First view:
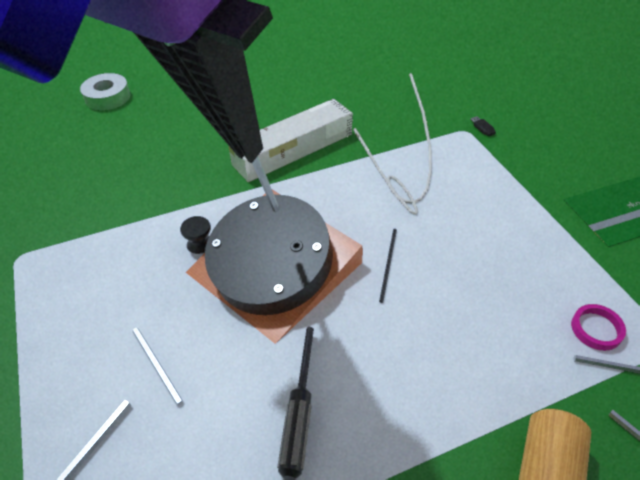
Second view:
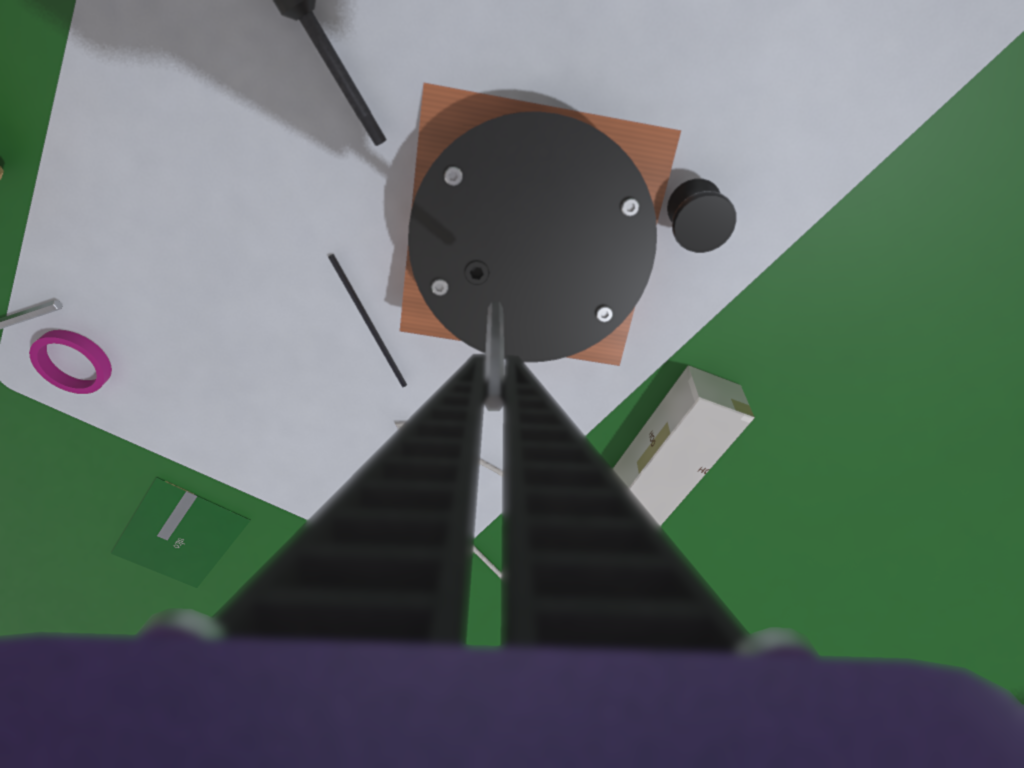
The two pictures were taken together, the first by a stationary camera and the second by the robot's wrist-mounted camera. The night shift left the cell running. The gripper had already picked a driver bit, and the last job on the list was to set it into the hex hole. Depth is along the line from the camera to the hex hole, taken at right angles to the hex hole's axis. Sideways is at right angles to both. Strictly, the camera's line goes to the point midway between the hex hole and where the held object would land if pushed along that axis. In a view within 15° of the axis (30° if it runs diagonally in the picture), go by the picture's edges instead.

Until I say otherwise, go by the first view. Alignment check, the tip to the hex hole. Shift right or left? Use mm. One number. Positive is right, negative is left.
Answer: 3.3

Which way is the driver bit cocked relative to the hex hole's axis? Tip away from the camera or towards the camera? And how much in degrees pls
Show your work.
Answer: If it were straight, the driver bit would be seen about 38° from end-on
It's seen about 39° from end-on
Its tail end leans 39 - 38 = 1° away from the camera, so its tip points towards the camera
Final answer: 1 deg towards

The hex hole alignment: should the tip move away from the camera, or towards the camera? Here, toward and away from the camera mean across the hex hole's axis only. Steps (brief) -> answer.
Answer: The first view: tip at (276, 209), hex hole at (296, 245)
The second view: tip at (495, 307), hex hole at (476, 273)
Let g be the gap along the axis, d the offset away from the first view's camera, and s the offset to the right in the first view
s ≈ -3.3 mm
In the first view it looks 25.2 mm out along the axis: 0.56 g + 0.83 d + 0.01 s = 25.2
In the second view it looks 7.7 mm across the axis (right is positive): 0.9 d - 0.43 s = 7.7
Solving: g = 34.7 mm, d = 7.0 mm
Final answer: Towards
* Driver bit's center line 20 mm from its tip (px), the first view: (267, 189)
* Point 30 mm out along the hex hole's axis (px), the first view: (286, 220)
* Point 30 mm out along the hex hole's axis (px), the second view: (471, 297)
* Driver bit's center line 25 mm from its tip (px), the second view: (495, 336)
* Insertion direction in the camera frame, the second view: [0.00, -0.41, 0.91]
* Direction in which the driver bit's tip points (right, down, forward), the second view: [-0.02, -0.42, 0.91]
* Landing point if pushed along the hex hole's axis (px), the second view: (498, 278)
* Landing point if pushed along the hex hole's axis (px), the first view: (288, 239)
